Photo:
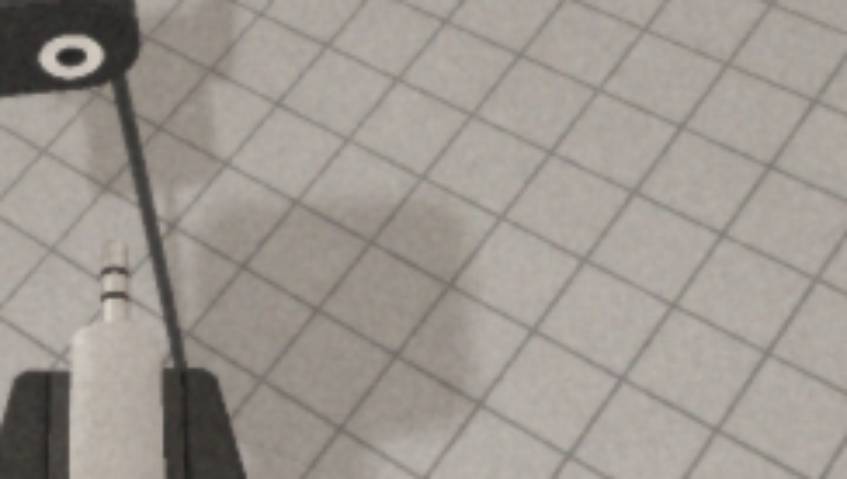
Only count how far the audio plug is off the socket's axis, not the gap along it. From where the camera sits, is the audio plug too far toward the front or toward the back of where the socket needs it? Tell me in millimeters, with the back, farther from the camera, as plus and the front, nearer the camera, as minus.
+8 mm
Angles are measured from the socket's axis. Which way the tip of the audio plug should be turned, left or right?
It should be turned to the left.
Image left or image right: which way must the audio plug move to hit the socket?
Image left
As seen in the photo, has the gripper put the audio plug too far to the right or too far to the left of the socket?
It has put it too far to the right.
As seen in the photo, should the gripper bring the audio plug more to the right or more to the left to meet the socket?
It should bring it more to the left.
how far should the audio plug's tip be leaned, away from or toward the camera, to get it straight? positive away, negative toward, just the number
-6°
